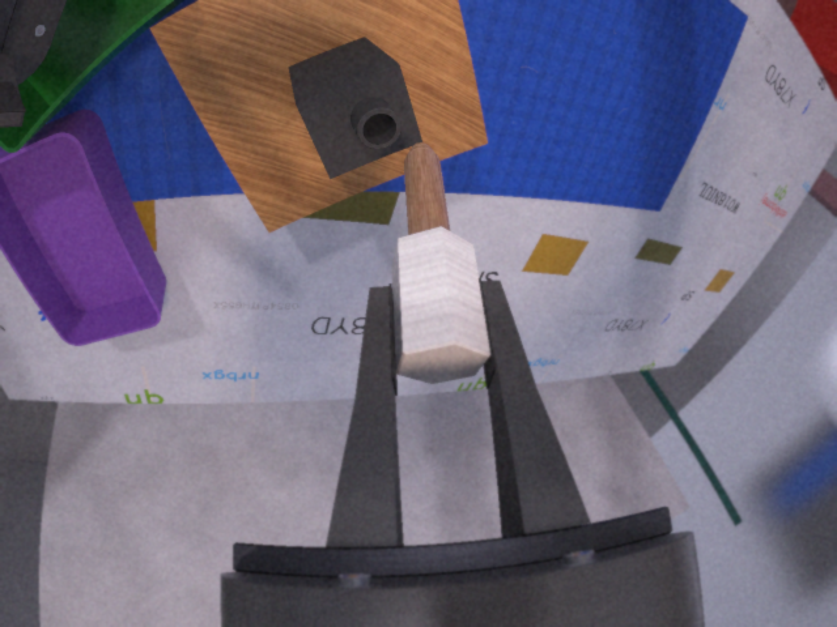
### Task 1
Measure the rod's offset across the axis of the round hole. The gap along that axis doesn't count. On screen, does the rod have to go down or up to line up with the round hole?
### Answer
Up
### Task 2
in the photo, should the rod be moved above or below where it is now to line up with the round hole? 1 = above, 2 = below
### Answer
1
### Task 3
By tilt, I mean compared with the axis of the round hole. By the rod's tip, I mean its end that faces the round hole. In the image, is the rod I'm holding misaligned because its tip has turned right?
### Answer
Yes
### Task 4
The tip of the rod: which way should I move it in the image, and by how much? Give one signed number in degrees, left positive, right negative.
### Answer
14°
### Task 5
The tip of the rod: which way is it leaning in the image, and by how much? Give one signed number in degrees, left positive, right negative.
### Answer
-14°
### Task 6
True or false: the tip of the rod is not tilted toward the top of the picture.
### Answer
False
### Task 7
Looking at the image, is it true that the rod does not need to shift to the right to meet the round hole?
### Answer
Yes
